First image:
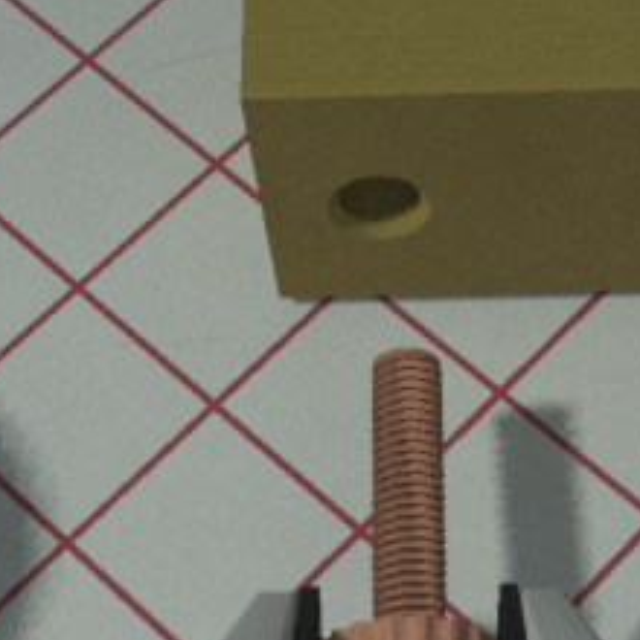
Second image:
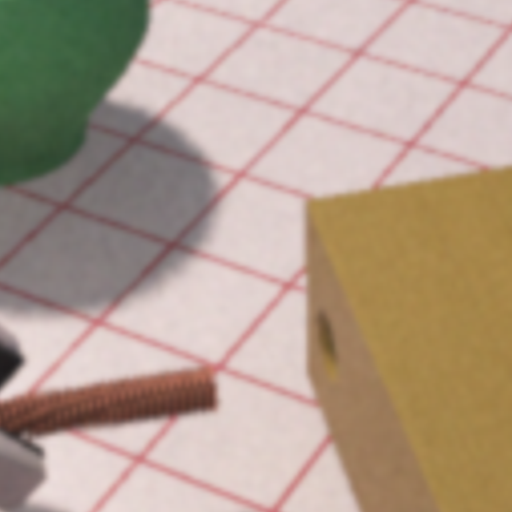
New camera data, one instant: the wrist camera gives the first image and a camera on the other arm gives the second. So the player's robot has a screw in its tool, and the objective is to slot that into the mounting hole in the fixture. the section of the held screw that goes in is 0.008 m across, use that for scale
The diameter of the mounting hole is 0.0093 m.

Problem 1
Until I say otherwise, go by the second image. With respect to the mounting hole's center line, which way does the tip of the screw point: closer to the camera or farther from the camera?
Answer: Farther
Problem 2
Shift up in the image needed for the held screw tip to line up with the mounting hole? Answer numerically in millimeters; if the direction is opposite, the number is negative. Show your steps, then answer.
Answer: Tip at [213, 387], mounting hole at [327, 345]
Gap along the axis ≈ 19.2 mm
Pushed straight in, it lands at [331, 365]
Its miss has a component of 21.2 px down in the image
Scale that way ≈ 6.29 px/mm
Offset = 21.2 / 6.29 = 3.4 mm
=> +3.4
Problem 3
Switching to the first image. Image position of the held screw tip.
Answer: [406, 364]
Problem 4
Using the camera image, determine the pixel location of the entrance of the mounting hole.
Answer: [379, 208]
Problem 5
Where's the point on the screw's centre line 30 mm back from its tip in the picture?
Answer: [409, 612]
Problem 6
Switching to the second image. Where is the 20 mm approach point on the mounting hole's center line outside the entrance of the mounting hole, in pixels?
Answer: [204, 367]
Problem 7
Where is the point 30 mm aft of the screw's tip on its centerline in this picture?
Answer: [21, 417]
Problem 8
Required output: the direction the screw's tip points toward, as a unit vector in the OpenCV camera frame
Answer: [0.96, -0.13, 0.24]
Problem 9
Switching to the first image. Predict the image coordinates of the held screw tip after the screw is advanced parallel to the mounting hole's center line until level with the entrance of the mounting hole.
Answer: [405, 217]
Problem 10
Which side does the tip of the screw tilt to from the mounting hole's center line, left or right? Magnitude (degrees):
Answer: 0 degrees
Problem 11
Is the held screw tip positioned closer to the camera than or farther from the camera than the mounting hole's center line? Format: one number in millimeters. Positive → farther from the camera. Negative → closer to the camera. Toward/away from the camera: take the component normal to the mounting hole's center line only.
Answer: +1.8
